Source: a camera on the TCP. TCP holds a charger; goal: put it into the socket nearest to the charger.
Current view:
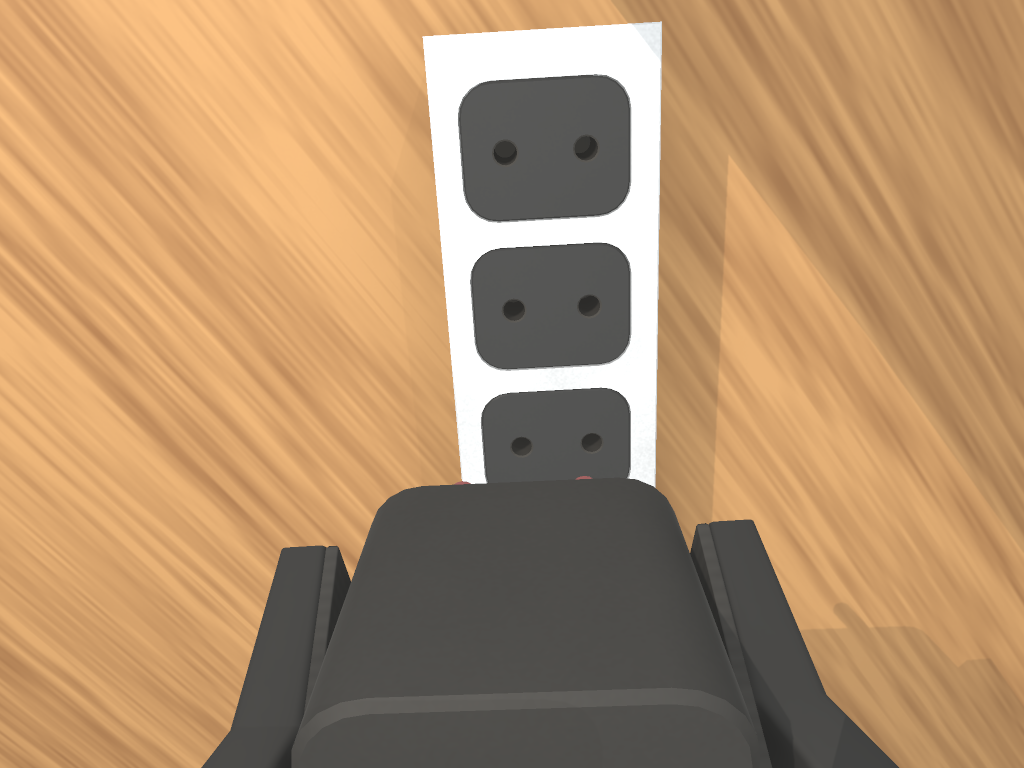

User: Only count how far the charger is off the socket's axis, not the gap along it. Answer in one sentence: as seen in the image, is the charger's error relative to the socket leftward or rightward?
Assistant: Its error is leftward.
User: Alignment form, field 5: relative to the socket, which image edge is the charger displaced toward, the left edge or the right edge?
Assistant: Left edge
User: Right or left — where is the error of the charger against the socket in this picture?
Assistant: Left
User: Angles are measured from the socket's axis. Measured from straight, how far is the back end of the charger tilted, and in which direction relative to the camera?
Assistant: 2.2°, toward the camera
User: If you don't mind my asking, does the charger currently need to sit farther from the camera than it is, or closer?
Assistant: closer
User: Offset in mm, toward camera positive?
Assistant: -3.8 mm
